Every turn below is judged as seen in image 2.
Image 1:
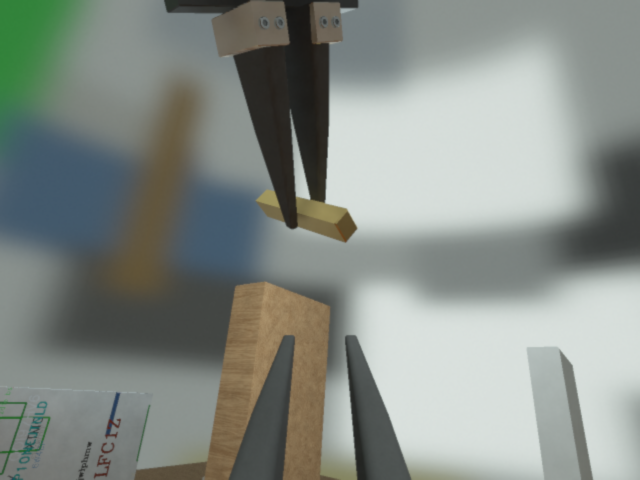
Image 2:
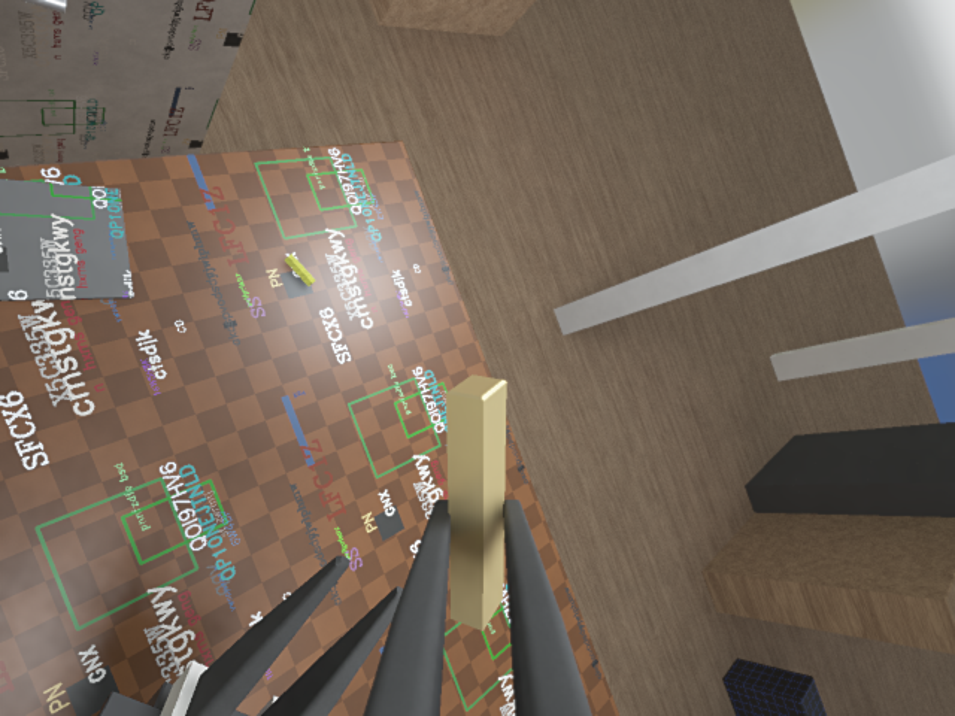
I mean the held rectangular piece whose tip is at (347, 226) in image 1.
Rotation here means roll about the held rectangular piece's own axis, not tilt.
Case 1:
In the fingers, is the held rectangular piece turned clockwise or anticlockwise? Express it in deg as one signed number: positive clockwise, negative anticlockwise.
+26

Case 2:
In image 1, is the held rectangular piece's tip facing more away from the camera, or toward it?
Toward
